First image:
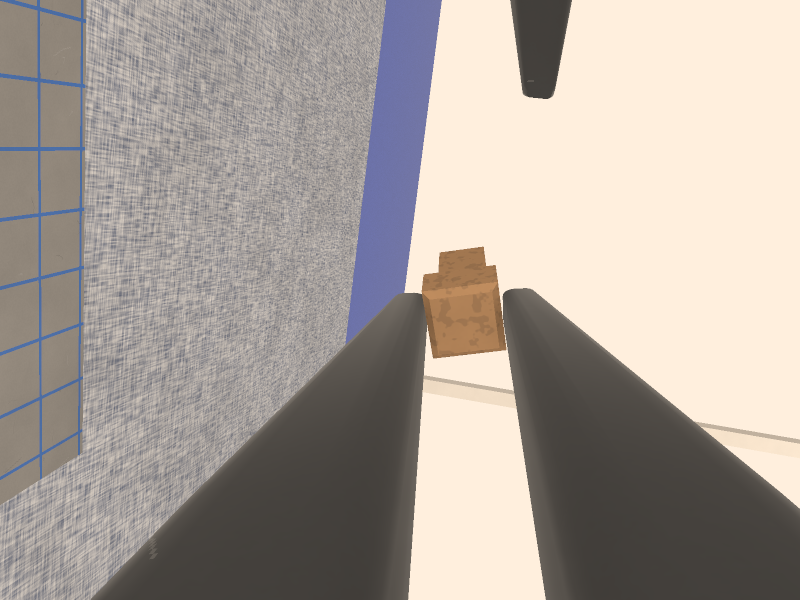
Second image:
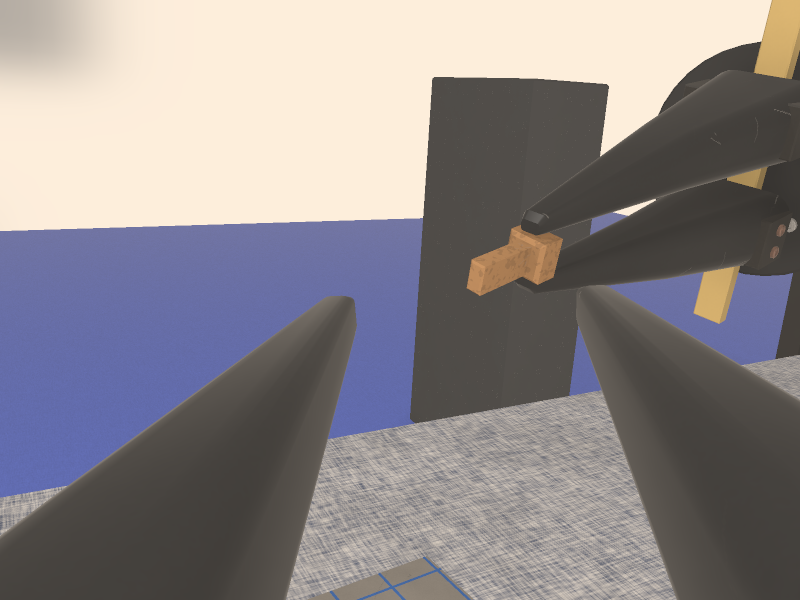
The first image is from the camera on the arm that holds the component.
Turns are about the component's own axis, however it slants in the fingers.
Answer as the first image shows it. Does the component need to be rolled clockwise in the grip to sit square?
yes
